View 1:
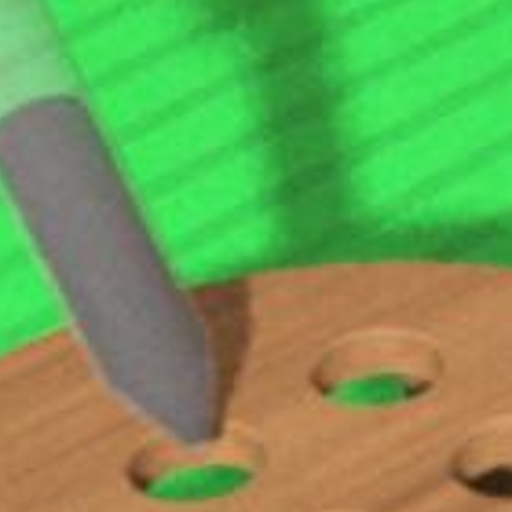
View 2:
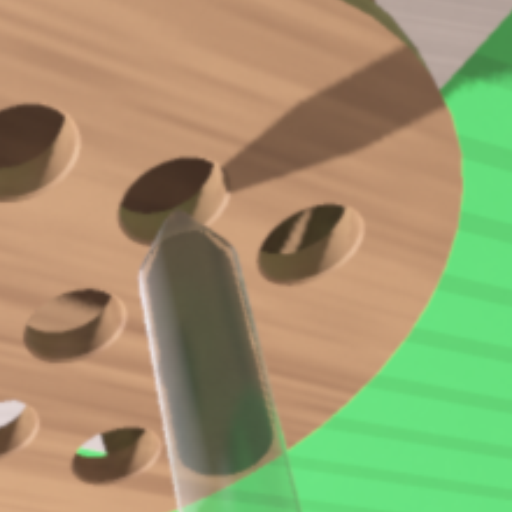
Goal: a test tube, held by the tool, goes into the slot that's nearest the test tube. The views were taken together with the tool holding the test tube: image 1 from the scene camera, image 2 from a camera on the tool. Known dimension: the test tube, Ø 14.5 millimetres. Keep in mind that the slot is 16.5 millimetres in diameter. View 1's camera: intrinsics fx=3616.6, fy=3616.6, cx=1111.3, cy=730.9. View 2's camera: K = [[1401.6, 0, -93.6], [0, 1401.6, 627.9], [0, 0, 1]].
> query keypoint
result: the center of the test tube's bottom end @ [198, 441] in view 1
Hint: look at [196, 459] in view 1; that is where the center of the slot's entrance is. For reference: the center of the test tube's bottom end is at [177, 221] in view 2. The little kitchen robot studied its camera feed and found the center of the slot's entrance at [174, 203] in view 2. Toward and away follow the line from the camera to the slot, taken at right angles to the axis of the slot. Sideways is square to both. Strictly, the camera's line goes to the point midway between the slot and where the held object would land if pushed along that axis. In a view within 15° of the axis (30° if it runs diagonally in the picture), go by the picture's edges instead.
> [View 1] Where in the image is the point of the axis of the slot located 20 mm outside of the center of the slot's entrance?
[170, 324]
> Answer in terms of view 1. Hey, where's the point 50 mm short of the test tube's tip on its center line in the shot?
[33, 121]
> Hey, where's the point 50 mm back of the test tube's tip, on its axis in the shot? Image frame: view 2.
[226, 447]
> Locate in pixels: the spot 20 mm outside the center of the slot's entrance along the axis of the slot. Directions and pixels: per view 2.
[210, 298]
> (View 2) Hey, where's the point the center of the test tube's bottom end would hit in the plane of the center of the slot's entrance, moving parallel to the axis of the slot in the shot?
[172, 207]
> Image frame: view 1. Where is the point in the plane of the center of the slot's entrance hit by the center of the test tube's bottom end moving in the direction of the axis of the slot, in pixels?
[202, 461]
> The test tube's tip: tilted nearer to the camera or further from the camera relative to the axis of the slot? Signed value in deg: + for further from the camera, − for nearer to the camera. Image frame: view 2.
+12
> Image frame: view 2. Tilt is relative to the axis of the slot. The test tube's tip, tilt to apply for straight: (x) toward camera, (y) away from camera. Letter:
x
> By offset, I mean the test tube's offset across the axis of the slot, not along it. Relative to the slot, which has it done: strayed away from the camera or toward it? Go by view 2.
away
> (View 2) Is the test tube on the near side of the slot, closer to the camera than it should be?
No
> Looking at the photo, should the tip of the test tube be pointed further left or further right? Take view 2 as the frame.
It should be pointed further left.
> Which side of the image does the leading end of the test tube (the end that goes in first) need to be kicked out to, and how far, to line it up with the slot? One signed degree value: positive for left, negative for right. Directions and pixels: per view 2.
5°
